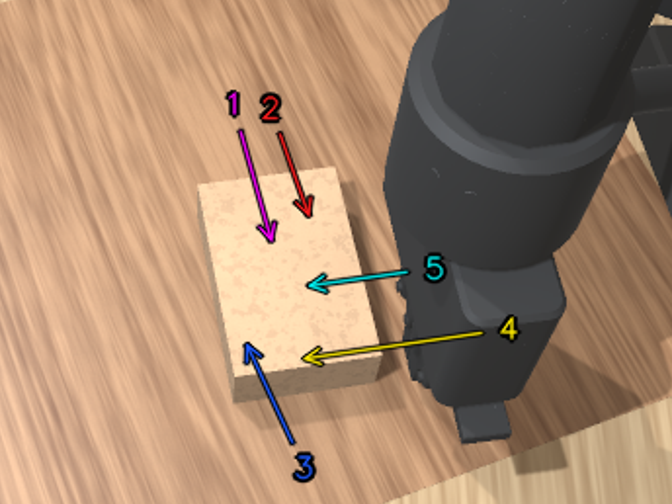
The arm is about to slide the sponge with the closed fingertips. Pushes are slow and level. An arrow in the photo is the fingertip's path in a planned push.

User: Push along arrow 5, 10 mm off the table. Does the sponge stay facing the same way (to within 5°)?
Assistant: Yes
